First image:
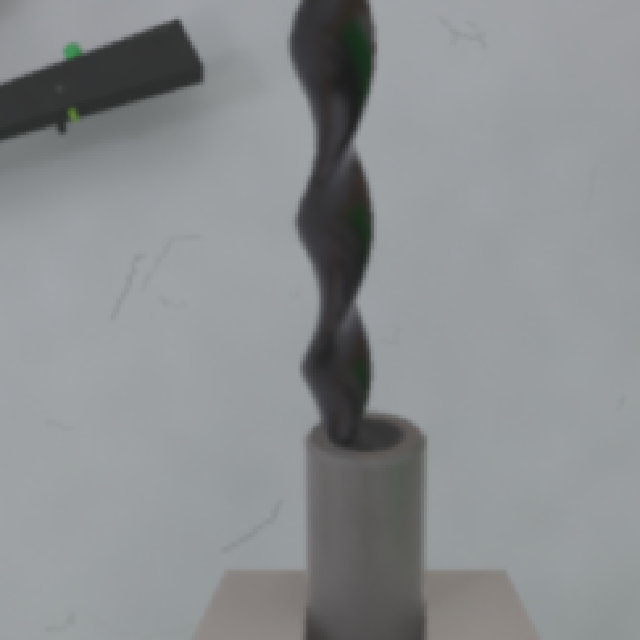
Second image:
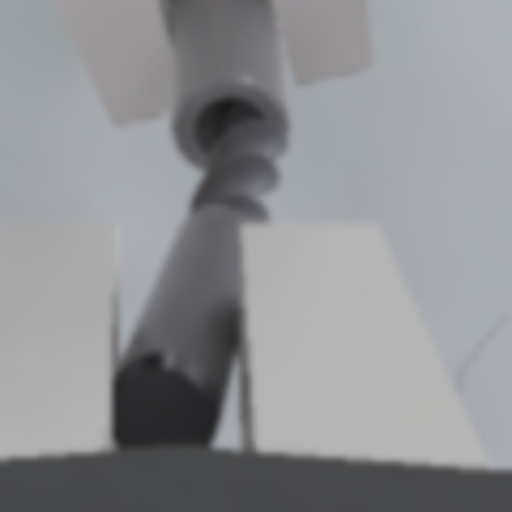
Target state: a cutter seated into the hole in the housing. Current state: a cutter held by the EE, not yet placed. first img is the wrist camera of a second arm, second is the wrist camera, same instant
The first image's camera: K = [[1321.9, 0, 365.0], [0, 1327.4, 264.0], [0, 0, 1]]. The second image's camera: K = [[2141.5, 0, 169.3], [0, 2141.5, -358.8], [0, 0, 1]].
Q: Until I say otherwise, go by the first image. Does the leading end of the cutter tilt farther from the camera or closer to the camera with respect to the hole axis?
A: Farther
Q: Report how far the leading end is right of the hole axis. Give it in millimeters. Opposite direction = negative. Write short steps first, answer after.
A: Leading end at [336, 421], hole at [365, 434]
Gap along the axis ≈ 1.0 mm
Pushed straight in, it lands at [336, 434]
Its miss has a component of 28.6 px left
Scale that way ≈ 14.7 px/mm
Offset = 28.6 / 14.7 = 1.9 mm
Final answer: -1.9
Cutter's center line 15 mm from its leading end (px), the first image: [334, 247]
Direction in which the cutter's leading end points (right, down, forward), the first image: [-0.01, 0.77, 0.63]
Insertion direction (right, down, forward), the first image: [0.00, 0.95, 0.31]
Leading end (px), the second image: [257, 130]
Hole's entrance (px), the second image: [230, 129]
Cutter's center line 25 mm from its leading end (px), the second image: [232, 205]
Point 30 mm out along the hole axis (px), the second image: [242, 401]
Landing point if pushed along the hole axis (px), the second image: [257, 123]
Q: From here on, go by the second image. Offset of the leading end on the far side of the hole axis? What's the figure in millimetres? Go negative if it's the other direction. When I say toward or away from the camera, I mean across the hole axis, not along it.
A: -0.4
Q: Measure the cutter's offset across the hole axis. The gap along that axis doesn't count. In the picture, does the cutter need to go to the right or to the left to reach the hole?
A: It needs to go to the left.
